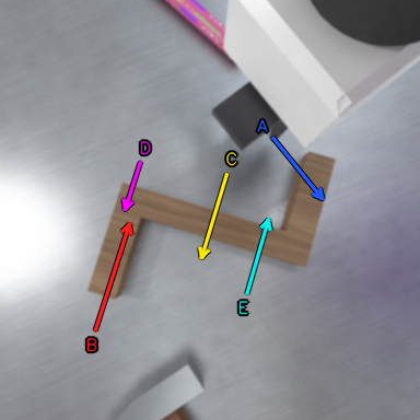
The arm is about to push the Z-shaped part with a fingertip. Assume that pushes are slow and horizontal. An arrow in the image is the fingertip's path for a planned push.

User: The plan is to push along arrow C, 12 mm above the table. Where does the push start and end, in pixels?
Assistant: From [226, 174] to [201, 257]

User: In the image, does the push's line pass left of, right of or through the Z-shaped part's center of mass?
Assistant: Through it

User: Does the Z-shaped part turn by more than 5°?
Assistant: No.
